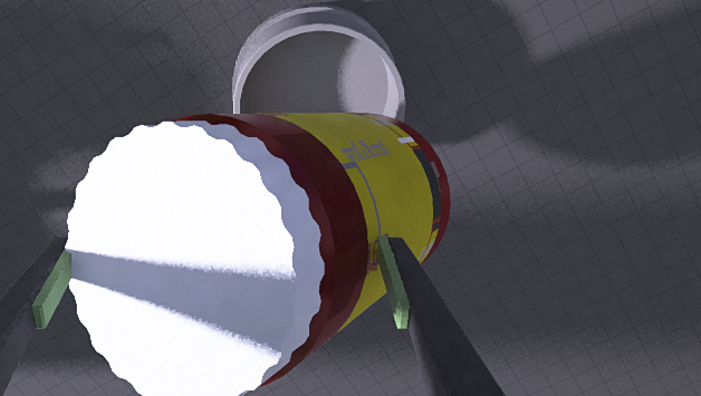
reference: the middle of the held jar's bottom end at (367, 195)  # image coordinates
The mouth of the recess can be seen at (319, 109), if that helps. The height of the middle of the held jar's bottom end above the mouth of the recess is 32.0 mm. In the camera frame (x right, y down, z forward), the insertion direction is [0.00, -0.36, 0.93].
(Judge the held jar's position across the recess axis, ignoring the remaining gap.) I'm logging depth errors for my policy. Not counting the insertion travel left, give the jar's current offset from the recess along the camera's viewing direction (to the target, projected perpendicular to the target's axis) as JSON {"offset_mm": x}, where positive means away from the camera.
{"offset_mm": 26.5}

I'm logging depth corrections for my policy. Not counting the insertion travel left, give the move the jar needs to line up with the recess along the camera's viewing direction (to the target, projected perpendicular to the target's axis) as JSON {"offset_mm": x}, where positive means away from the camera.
{"offset_mm": -26.5}

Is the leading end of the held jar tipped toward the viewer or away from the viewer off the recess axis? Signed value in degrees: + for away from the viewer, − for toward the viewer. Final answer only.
+27

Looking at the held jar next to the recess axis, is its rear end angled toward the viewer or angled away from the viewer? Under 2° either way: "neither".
Toward

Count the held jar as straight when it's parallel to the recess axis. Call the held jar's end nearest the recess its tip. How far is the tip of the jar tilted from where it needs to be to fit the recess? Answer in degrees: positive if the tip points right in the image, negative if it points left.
+22°

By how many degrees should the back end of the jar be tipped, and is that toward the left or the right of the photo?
22°, toward the right.
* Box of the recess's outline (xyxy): [239, 30, 398, 181]
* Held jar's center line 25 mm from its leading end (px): (341, 204)
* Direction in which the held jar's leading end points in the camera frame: [0.48, -0.02, 0.88]
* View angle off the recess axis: 20°
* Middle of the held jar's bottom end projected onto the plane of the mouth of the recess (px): (356, 160)
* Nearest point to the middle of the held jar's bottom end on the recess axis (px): (325, 138)
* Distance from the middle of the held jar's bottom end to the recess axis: 27.9 mm
